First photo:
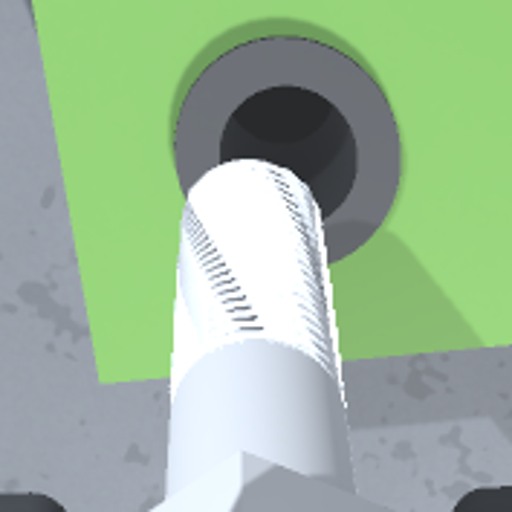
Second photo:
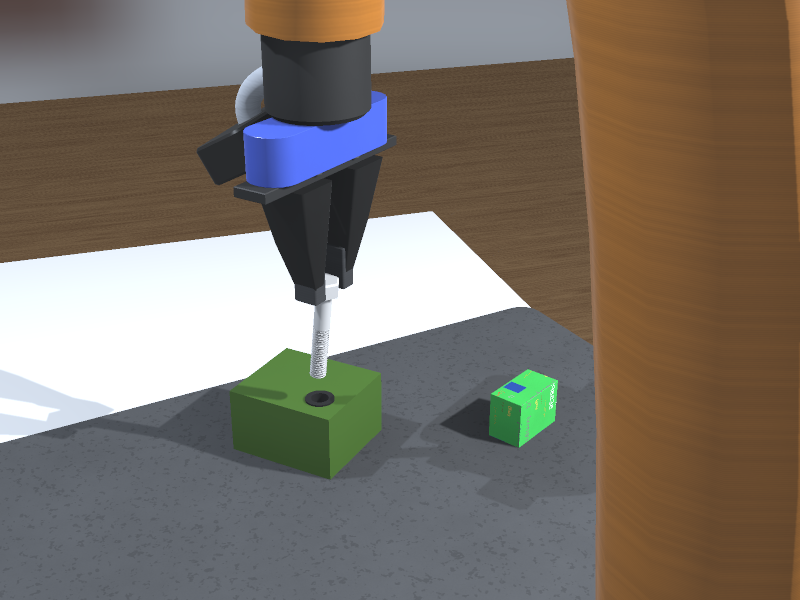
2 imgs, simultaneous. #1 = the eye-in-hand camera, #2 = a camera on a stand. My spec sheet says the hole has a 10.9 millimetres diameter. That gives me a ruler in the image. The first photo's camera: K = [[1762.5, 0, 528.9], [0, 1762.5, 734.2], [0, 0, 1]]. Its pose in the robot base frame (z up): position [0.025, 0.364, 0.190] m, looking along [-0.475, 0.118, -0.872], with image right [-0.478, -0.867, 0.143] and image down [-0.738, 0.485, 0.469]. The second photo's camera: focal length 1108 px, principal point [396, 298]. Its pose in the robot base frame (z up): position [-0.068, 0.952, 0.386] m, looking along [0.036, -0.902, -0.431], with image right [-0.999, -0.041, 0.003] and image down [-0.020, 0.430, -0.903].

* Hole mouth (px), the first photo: [289, 158]
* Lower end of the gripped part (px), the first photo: [251, 226]
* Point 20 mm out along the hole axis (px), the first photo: [295, 210]
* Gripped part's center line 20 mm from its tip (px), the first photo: [255, 334]
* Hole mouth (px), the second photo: [319, 397]
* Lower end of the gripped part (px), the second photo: [317, 374]
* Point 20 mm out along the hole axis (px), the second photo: [318, 368]
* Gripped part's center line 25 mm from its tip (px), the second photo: [320, 338]
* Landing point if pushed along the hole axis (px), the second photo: [318, 400]
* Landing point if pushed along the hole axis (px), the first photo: [249, 177]

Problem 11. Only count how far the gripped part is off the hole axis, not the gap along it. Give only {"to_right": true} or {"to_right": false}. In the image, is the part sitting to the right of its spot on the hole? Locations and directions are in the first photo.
{"to_right": false}

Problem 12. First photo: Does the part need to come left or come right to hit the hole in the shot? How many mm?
Right, 3.2 mm

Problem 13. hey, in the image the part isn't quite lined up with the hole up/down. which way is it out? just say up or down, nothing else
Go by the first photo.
down

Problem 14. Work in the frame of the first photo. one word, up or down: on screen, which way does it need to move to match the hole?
up

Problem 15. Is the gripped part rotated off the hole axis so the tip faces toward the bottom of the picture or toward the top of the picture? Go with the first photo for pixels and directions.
Up

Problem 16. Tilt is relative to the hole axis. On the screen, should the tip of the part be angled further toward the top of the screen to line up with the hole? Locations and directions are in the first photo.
No

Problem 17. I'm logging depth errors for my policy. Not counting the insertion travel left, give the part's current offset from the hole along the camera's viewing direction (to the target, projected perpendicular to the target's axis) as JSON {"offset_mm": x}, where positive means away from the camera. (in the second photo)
{"offset_mm": -3.4}

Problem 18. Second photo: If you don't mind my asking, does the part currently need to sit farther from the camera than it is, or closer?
farther
